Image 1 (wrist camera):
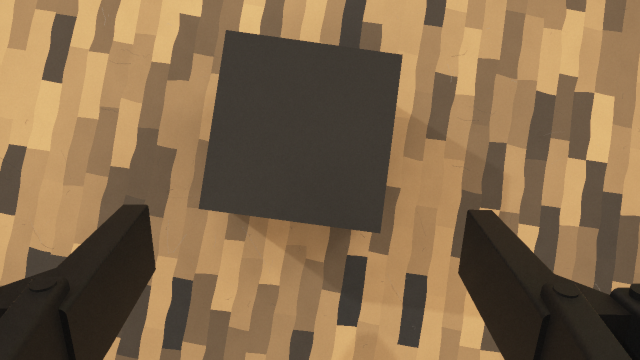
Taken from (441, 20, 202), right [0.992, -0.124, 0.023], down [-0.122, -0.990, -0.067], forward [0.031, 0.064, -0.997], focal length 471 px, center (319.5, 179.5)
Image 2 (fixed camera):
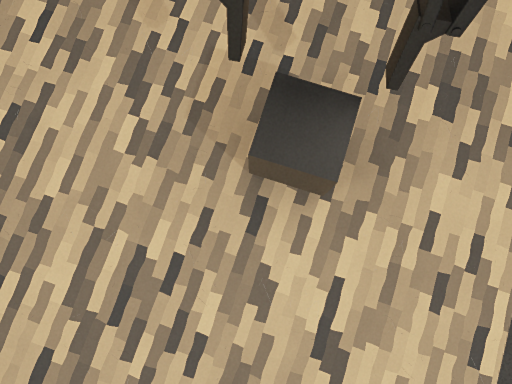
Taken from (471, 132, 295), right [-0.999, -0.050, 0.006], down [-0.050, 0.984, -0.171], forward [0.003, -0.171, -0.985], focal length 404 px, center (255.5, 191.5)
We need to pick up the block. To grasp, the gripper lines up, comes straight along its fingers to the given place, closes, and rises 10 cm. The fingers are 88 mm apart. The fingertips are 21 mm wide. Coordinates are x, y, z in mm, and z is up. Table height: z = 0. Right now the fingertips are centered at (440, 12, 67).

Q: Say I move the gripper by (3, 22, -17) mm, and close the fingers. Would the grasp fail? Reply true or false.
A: false

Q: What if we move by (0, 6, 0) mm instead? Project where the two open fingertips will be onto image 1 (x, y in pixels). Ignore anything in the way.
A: (150, 215) and (459, 220)

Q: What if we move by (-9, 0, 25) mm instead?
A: (77, 249) and (462, 254)

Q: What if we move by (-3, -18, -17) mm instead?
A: (164, 293) and (443, 297)

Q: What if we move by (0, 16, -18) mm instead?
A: (165, 184) and (437, 189)

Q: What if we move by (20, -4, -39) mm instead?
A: (243, 236) and (482, 239)

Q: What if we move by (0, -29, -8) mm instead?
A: (170, 334) and (467, 337)
